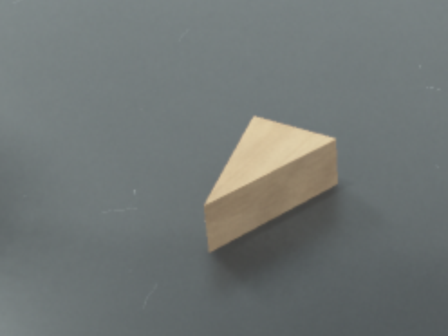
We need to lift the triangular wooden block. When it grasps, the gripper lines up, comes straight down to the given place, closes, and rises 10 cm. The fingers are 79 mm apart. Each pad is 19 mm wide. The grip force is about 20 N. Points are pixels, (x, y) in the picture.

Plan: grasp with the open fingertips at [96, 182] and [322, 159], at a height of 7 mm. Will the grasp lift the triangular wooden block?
No
